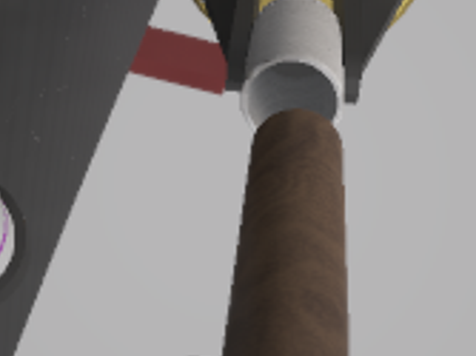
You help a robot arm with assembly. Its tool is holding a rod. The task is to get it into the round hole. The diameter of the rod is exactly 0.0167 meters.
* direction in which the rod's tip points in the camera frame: [0.07, -0.49, 0.87]
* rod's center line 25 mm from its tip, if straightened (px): (292, 225)
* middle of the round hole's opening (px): (292, 102)
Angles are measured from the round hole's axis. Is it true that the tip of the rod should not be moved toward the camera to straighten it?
No
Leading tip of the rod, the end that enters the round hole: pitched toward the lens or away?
Away
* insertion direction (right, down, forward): [0.08, -0.51, 0.86]
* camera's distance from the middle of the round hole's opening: 20.0 cm
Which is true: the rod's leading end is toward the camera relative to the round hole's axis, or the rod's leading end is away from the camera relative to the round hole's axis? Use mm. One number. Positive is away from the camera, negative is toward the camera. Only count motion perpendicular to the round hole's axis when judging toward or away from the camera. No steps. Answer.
-1.7
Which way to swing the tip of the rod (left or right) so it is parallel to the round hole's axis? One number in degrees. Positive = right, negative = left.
0
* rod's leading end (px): (296, 150)
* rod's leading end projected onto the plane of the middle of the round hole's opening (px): (299, 95)
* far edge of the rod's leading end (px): (294, 189)
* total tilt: 2°
